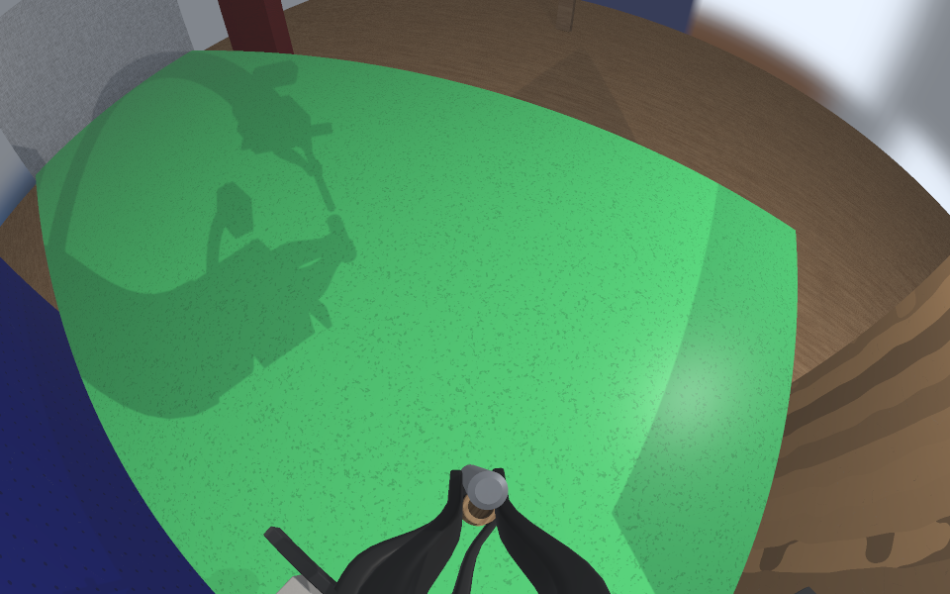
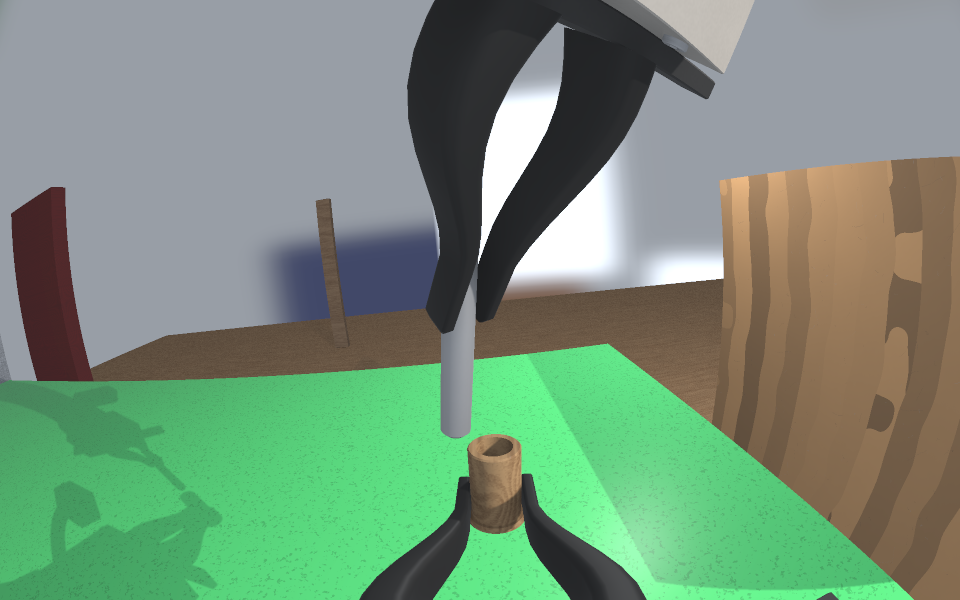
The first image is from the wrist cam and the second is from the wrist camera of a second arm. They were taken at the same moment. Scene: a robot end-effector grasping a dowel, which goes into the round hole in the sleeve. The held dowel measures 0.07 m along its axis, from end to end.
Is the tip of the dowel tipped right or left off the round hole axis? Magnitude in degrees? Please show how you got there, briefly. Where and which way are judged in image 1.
Tip at [470, 475]
50 mm back along its center line: [480, 484]
If it were straight, that would be at [477, 457]
The difference has a component of 3.4 px right
At about 3.96 px/mm, that's 3.4 / 3.96 = 0.9 mm
Its back end leans asin(0.9 / 50) = 1° that way, so its tip points left
So: left, 1°

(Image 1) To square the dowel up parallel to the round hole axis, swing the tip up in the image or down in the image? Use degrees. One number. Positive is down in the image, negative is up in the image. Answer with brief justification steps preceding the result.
Tip at [470, 475]
50 mm back along its center line: [480, 484]
If it were straight, that would be at [477, 457]
The difference has a component of 26.9 px down in the image
At about 3.82 px/mm, that's 26.9 / 3.82 = 7.0 mm
Its back end leans asin(7.0 / 50) = 8° that way, so its tip points up in the image
So: 8

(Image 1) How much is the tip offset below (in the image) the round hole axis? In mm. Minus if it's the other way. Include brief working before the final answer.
Tip at [470, 475], round hole at [481, 506]
Gap along the axis ≈ 0.5 mm
Pushed straight in, it lands at [470, 475]
Its miss has a component of 31.1 px up in the image
Scale that way ≈ 2.56 px/mm
Offset = 31.1 / 2.56 = 12.1 mm
So: -12.1

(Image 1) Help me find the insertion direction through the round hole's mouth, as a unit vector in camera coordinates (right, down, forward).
[-0.03, 0.51, 0.86]

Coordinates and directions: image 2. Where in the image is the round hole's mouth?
[494, 446]

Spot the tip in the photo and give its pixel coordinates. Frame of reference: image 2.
[455, 432]

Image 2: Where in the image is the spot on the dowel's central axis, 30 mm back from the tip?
[458, 332]

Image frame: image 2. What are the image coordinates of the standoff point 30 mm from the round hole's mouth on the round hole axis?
[489, 335]

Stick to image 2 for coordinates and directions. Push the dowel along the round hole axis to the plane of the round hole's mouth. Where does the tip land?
[455, 434]
